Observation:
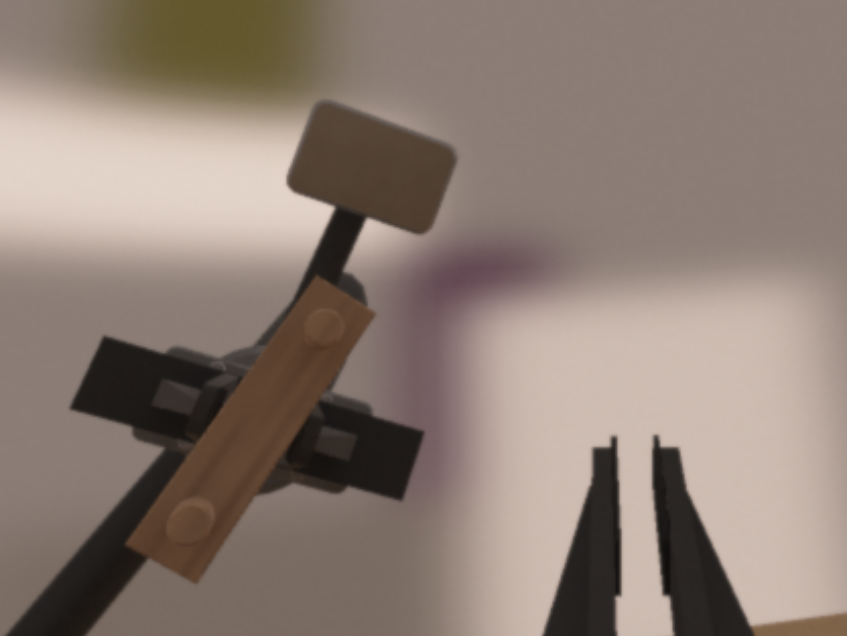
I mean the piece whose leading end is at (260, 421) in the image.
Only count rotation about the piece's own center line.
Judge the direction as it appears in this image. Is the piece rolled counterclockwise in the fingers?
no
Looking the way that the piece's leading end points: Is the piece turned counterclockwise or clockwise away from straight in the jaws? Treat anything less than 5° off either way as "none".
counterclockwise
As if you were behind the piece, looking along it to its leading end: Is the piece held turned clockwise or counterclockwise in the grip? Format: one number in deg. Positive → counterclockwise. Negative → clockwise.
14
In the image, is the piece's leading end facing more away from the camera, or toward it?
toward
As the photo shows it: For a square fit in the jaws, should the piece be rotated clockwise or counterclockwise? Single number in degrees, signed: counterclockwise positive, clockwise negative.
14
